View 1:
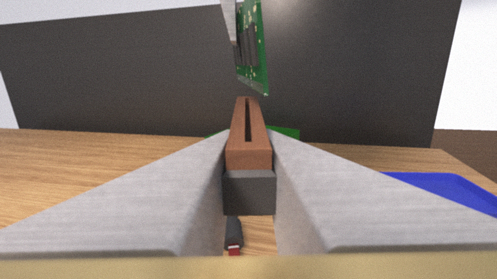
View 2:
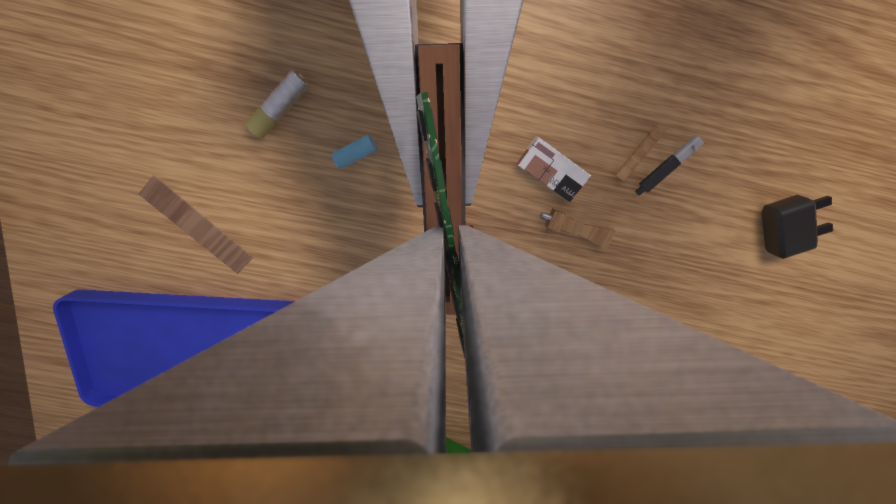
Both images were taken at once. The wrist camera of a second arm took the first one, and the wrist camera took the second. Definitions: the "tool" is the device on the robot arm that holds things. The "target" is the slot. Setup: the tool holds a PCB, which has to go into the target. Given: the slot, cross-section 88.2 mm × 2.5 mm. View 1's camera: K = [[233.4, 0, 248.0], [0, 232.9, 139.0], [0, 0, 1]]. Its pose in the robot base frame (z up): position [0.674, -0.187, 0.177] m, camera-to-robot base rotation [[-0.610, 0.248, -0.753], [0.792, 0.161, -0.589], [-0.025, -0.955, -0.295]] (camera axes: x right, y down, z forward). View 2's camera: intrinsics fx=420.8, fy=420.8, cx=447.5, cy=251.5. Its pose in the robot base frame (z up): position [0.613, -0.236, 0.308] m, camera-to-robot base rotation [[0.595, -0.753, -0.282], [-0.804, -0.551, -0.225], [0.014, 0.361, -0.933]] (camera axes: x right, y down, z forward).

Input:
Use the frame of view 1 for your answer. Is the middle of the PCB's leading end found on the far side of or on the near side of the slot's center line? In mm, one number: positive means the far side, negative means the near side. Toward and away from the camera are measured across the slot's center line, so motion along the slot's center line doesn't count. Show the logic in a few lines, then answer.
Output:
Leading end at (247, 84), slot at (247, 111)
Gap along the axis ≈ 12.1 mm
Pushed straight in, it lands at (248, 108)
Its miss has a component of 3.8 px to the far side
Scale that way ≈ 0.41 px/mm
Offset = 3.8 / 0.41 = 9.3 mm
Answer: 9.3

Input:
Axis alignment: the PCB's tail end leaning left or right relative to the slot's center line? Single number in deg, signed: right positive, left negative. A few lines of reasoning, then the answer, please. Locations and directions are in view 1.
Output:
Leading end at (247, 84)
30 mm back along its center line: (240, 20)
If it were straight, that would be at (246, 20)
The difference has a component of 6.5 px left
At about 2.11 px/mm, that's 6.5 / 2.11 = 3.1 mm
Its tail end leans asin(3.1 / 30) = 6° that way, so its leading end points right
Answer: -6

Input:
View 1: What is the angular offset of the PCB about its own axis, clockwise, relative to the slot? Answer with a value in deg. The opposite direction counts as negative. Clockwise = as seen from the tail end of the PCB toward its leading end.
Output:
-8

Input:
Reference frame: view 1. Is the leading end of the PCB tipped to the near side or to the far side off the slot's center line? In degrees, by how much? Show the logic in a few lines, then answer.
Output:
If it were straight, the PCB would be seen about 84° from end-on
It's seen about 84° from end-on
Its tail end leans 84 - 84 = 0°
Answer: 0 degrees

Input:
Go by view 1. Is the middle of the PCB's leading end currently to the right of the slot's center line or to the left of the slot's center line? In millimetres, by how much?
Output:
Right, 0.4 mm

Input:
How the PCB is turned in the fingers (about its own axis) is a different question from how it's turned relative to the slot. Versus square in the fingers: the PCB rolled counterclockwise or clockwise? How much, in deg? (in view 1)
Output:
Counterclockwise, 8 degrees
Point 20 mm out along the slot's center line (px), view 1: (246, 69)
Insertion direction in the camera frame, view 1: [0.01, 0.94, 0.33]
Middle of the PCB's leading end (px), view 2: (442, 227)
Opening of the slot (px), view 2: (443, 194)
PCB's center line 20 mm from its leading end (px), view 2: (449, 245)
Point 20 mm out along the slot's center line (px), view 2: (443, 206)
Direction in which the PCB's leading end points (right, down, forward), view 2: [-0.11, -0.32, 0.94]
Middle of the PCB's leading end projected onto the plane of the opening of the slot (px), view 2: (443, 218)
